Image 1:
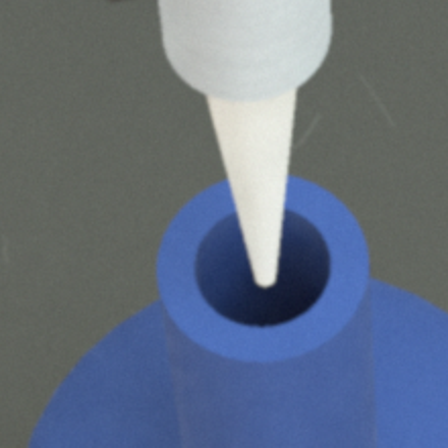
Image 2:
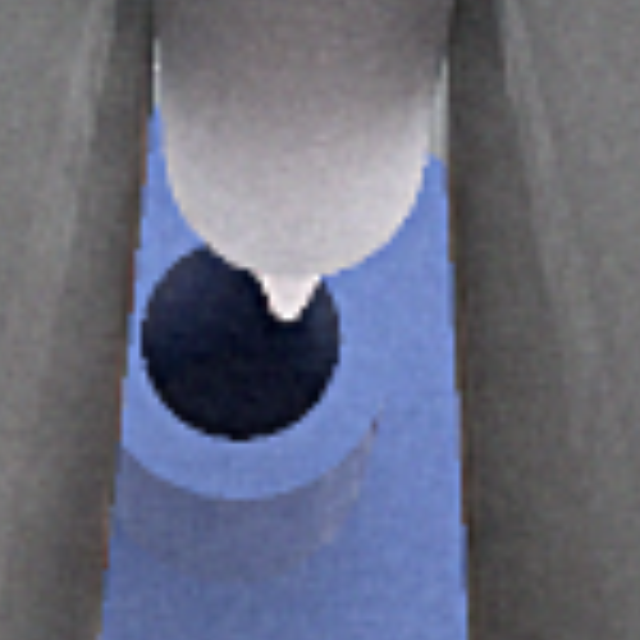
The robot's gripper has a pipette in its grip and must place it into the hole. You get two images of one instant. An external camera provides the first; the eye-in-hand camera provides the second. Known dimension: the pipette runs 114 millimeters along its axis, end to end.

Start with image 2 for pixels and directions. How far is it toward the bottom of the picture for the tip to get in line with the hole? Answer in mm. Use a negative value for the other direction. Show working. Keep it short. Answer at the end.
Tip at (287, 305), hole at (240, 337)
Gap along the axis ≈ 3.5 mm
Pushed straight in, it lands at (286, 316)
Its miss has a component of 21.3 px toward the top of the picture
Scale that way ≈ 16.72 px/mm
Offset = 21.3 / 16.72 = 1.3 mm
Answer: +1.3
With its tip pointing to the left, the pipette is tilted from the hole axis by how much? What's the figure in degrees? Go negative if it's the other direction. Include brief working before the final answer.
Tip at (287, 305)
50 mm back along its center line: (297, 96)
If it were straight, that would be at (314, 101)
The difference has a component of 16.6 px to the left
At about 20.87 px/mm, that's 16.6 / 20.87 = 0.8 mm
Its upper end leans asin(0.8 / 50) = 1° that way, so its tip points to the right
Answer: -1
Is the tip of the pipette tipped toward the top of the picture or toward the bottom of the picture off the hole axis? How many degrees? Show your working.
Tip at (287, 305)
50 mm back along its center line: (297, 96)
If it were straight, that would be at (314, 101)
The difference has a component of 5.1 px toward the top of the picture
At about 20.65 px/mm, that's 5.1 / 20.65 = 0.2 mm
Its upper end leans asin(0.2 / 50) = 0° that way
Answer: 0 deg
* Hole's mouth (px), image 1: (262, 265)
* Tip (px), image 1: (265, 277)
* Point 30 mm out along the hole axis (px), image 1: (245, 90)
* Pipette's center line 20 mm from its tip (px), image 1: (256, 159)
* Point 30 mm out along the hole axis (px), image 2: (248, 232)
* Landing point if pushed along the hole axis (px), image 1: (267, 295)
